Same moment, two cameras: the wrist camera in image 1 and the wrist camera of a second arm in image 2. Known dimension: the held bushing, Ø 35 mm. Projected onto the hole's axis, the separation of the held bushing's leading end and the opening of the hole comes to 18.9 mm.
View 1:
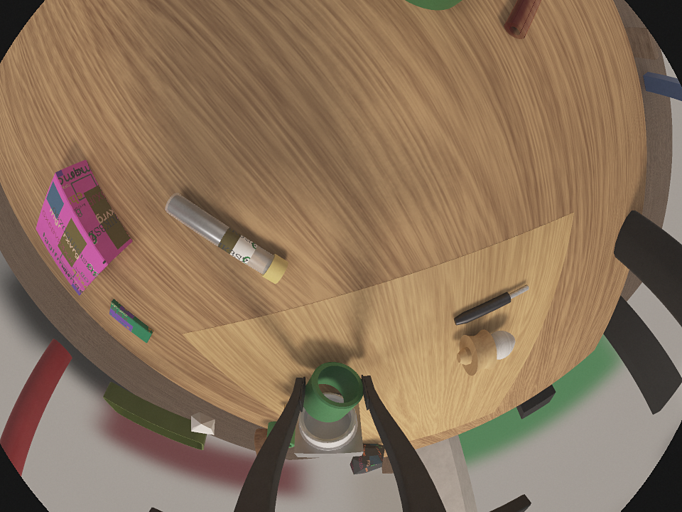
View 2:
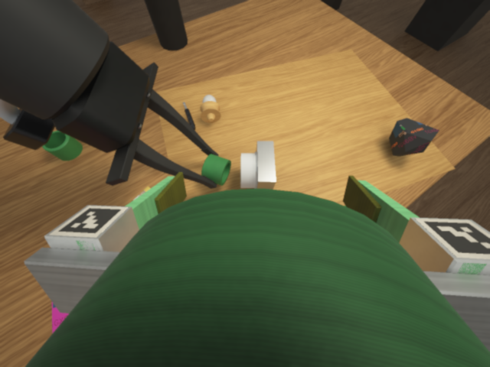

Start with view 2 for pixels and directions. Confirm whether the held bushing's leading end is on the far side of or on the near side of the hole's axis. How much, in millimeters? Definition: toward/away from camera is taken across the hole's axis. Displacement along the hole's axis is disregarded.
far side, 6 mm

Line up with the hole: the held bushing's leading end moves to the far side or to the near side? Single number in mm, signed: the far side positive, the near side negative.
-6

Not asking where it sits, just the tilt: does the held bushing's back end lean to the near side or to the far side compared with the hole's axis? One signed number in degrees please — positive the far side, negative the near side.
+10

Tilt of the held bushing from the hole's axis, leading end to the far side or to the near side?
near side

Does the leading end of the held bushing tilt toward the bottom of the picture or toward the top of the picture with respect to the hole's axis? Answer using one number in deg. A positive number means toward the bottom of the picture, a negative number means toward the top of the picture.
+17

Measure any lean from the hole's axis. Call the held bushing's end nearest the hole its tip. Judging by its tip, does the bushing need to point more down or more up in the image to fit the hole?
up
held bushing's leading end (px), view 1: (325, 400)
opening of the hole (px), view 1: (327, 416)
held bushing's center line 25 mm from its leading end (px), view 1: (337, 385)
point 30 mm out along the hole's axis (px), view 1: (325, 402)
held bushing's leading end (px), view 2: (226, 173)
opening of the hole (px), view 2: (240, 170)
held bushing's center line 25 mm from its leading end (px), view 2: (208, 167)
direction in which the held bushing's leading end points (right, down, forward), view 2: [0.94, 0.32, -0.16]
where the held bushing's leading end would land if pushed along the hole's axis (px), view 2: (240, 173)
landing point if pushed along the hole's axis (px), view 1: (326, 409)

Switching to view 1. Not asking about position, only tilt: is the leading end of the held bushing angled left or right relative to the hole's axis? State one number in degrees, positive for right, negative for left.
-20
